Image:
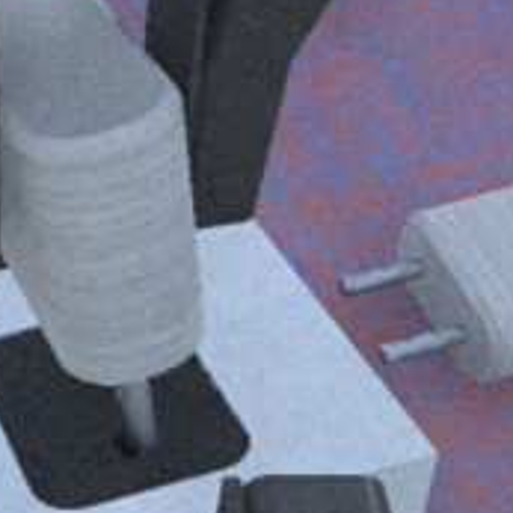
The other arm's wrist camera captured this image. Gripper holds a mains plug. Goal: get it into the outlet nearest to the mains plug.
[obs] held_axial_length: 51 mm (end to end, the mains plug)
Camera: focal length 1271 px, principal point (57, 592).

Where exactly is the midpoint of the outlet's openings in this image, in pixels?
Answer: (106, 398)
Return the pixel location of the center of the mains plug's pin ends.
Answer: (117, 400)
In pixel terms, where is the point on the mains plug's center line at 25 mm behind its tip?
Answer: (90, 250)
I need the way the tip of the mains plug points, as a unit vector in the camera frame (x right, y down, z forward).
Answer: [0.17, 0.63, 0.75]
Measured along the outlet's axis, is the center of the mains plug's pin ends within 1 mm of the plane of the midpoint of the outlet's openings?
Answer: yes
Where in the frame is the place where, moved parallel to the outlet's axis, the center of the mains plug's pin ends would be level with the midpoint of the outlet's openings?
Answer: (117, 403)
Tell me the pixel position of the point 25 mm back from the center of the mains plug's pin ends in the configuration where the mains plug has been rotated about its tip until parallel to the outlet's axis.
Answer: (112, 247)
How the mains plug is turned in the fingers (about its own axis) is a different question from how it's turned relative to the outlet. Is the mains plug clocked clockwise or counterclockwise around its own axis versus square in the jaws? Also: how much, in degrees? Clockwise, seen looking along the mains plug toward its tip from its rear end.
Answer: 2 deg counterclockwise
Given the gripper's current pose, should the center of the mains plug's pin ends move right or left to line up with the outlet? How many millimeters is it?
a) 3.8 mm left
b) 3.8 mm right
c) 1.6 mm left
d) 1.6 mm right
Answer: c
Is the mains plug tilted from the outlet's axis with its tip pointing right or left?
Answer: right
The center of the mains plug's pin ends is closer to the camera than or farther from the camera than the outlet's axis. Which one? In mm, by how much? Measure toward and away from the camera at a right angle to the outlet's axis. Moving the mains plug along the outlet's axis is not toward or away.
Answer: 1.1 mm closer
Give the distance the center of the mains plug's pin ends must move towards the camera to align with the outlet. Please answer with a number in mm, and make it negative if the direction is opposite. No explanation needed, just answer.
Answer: -1.1
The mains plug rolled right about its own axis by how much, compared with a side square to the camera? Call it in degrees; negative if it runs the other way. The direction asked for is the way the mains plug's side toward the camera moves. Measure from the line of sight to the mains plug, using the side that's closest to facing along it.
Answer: 13
